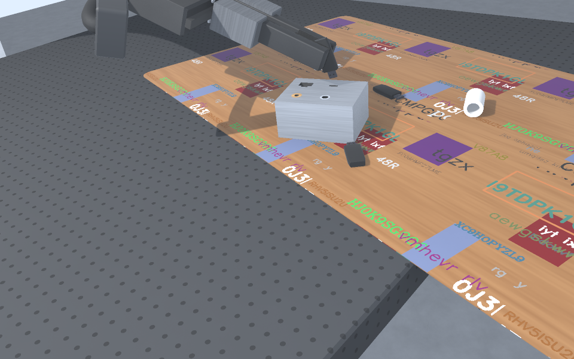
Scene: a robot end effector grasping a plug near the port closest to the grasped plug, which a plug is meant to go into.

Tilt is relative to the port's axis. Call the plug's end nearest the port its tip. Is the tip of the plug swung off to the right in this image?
Yes.

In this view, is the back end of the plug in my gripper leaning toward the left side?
Yes

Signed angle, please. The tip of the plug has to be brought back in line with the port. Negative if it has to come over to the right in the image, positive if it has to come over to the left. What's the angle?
16°
